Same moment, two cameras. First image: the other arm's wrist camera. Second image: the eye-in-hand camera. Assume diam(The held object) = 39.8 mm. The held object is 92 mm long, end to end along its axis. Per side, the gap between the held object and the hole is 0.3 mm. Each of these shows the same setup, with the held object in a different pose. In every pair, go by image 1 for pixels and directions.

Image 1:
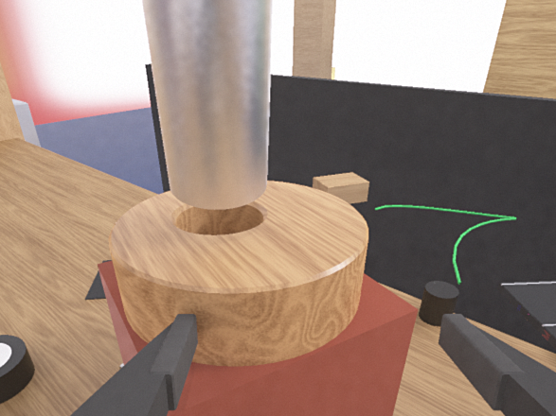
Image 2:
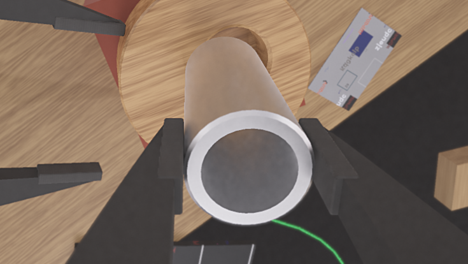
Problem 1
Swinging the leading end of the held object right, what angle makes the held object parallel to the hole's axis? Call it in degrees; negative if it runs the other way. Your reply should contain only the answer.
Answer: 1

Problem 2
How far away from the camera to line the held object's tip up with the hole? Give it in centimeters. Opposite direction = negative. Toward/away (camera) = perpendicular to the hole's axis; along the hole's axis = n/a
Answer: 1.20
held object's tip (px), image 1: [218, 182]
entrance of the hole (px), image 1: [219, 214]

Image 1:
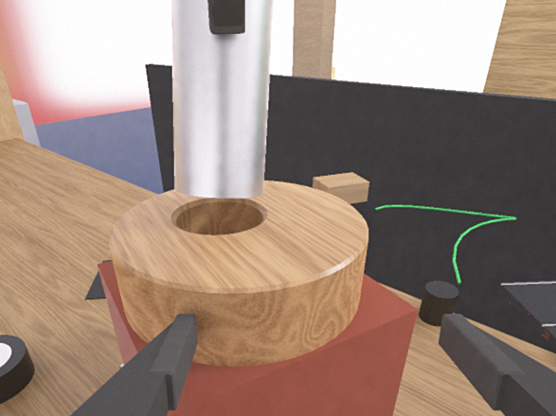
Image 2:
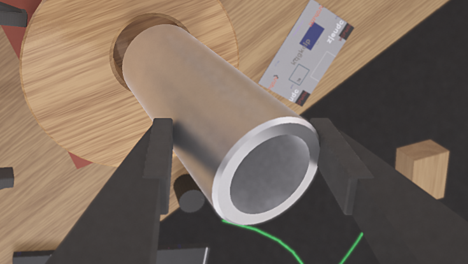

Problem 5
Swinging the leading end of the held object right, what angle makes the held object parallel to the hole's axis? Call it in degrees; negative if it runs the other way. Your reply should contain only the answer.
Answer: 5

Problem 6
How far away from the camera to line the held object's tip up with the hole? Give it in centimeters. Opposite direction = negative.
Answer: -0.26
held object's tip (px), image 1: [219, 191]
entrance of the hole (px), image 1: [219, 214]

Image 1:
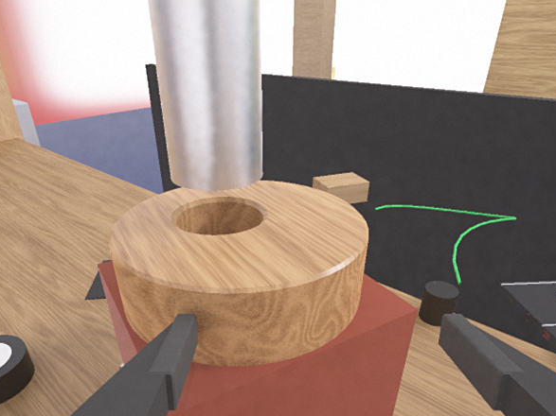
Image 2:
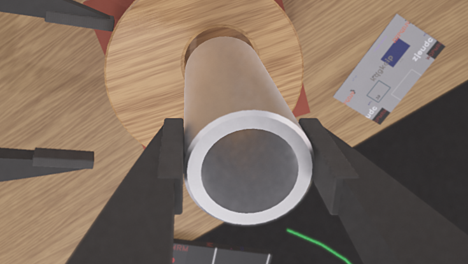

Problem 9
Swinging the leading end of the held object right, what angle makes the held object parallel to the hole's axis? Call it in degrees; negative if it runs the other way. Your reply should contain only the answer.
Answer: 0

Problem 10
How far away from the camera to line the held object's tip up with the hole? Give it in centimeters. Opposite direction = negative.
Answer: -0.02
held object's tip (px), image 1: [217, 175]
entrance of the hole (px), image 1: [219, 214]

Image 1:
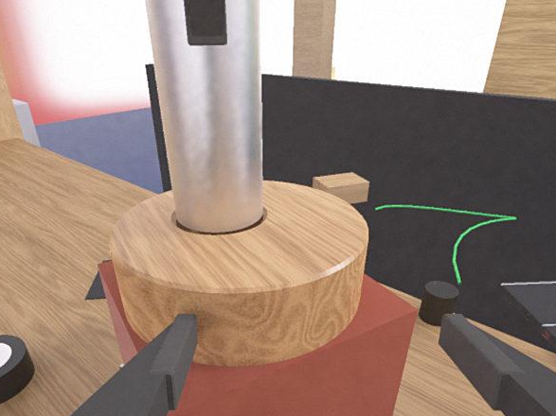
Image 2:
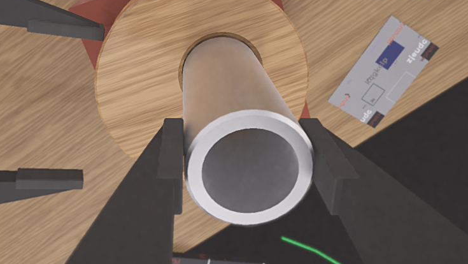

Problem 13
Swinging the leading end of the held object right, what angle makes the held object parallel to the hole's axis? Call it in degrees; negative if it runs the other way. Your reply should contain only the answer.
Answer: 0

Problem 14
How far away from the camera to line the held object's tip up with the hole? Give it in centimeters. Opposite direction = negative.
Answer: 0.00
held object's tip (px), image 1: [219, 211]
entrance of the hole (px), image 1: [219, 214]

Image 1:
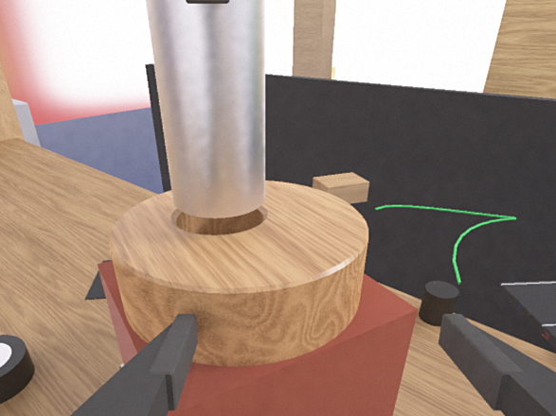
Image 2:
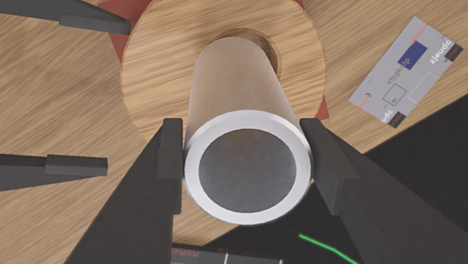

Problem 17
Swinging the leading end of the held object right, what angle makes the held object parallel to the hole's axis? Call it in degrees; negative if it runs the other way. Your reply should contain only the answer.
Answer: 0

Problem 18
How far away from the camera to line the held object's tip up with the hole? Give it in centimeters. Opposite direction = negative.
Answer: 0.58
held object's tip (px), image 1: [219, 197]
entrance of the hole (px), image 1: [219, 214]
